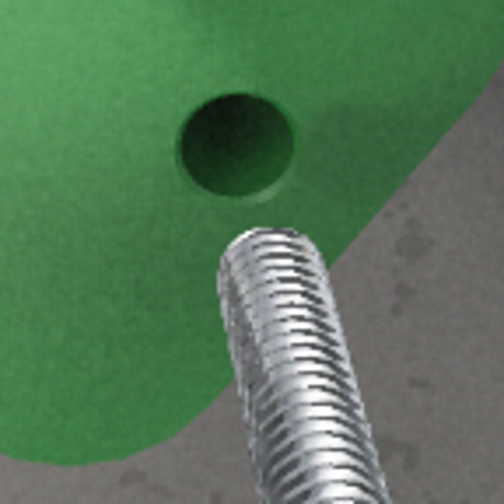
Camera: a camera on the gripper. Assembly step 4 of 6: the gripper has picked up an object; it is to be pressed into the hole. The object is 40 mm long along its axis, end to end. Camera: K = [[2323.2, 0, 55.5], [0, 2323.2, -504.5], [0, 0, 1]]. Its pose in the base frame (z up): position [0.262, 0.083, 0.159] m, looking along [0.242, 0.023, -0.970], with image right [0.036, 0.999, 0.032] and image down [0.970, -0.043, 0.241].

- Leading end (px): (269, 271)
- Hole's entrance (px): (237, 149)
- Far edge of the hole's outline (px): (248, 199)
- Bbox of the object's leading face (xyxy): [216, 222, 323, 319]
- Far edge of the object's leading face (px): (279, 318)
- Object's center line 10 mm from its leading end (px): (295, 380)
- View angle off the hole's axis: 30°
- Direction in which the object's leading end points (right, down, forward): [-0.04, -0.22, 0.98]

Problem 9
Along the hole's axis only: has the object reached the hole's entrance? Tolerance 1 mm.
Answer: No
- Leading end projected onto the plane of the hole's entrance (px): (239, 128)
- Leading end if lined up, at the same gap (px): (268, 293)

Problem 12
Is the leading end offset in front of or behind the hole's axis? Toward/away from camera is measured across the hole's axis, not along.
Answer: In front

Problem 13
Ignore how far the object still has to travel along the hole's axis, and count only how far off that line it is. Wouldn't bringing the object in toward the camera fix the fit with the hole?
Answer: No

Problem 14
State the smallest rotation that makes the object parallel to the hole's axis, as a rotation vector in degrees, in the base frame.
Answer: [0, 1, 0]

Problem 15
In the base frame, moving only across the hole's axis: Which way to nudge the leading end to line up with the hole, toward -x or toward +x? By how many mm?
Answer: 1 mm +x

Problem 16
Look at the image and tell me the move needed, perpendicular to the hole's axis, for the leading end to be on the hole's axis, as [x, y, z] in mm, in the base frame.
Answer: [1.4, -0.1, 0.0]

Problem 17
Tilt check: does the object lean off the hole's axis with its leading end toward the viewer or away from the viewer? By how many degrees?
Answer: 1° away
